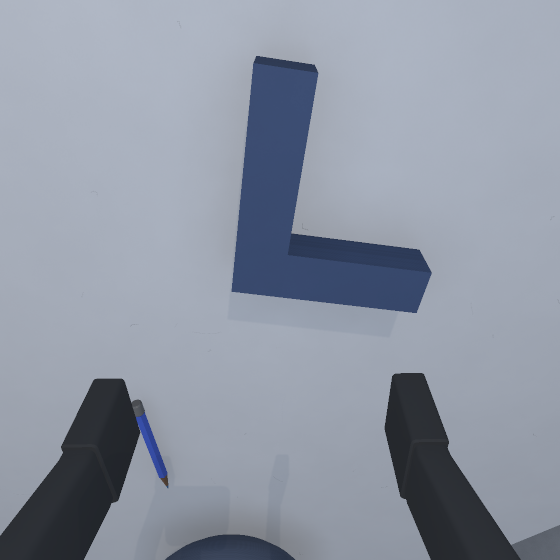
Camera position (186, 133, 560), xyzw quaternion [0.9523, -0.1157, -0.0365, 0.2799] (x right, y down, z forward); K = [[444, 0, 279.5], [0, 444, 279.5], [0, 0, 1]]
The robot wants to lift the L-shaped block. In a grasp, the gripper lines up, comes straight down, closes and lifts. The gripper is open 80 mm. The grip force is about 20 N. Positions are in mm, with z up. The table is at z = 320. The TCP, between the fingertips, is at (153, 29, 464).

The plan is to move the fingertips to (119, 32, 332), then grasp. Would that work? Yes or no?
No

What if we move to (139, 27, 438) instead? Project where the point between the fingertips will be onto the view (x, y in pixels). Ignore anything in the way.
(227, 360)

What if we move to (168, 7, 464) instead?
(320, 441)

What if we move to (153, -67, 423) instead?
(313, 469)

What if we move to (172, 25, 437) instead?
(316, 347)
